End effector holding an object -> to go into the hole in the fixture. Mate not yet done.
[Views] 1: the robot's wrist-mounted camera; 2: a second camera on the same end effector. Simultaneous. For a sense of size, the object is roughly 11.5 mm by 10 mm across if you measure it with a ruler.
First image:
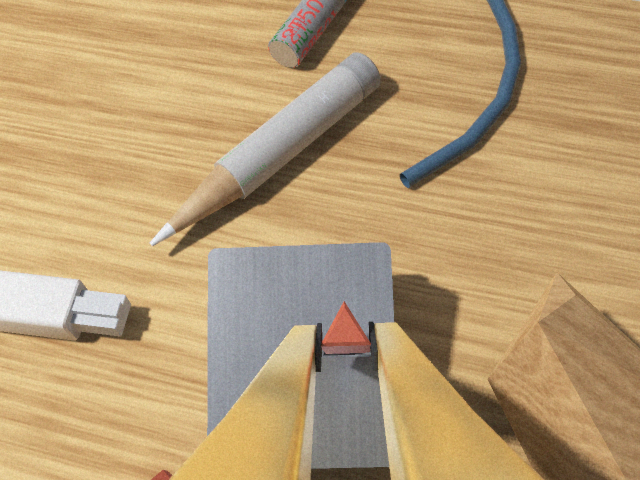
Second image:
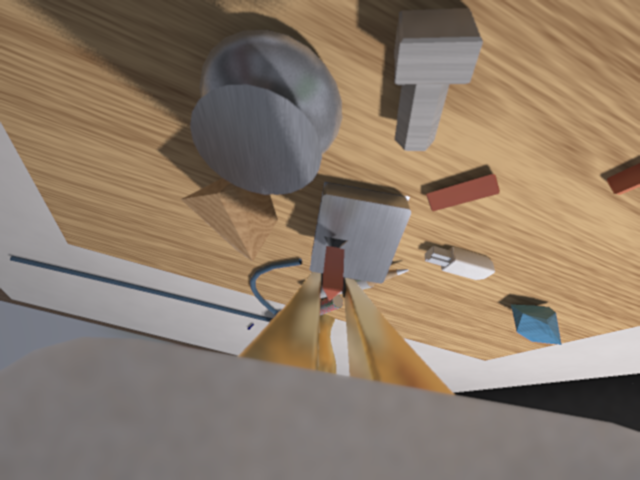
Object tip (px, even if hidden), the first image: (347, 340)
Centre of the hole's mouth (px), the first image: (347, 340)
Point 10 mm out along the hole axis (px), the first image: (347, 337)
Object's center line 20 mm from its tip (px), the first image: (346, 335)
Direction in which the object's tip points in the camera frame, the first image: [0.05, 0.20, 0.98]
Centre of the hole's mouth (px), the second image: (334, 243)
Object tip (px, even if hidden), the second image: (334, 250)
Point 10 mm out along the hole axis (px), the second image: (334, 253)
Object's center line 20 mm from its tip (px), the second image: (332, 272)
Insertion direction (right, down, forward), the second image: [0.08, -0.60, 0.80]
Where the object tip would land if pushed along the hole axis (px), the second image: (335, 243)
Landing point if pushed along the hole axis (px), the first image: (347, 342)
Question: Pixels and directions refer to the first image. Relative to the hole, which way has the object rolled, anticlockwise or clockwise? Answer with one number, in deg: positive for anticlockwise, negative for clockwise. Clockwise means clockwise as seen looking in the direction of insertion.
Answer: 0
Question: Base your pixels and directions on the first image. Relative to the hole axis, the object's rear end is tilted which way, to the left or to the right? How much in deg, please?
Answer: 0°
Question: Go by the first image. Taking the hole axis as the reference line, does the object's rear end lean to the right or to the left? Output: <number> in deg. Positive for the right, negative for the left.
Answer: 0
